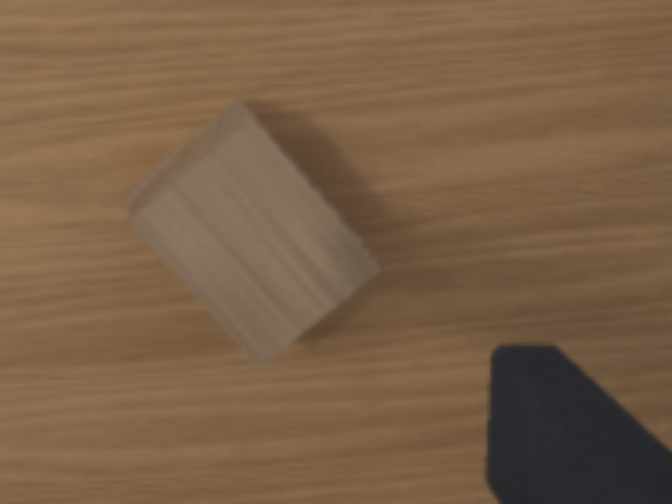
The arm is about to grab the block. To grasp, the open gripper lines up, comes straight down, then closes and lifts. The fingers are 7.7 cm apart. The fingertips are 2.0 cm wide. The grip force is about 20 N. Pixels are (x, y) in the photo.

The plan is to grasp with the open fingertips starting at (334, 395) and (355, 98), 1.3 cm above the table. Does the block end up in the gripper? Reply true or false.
false
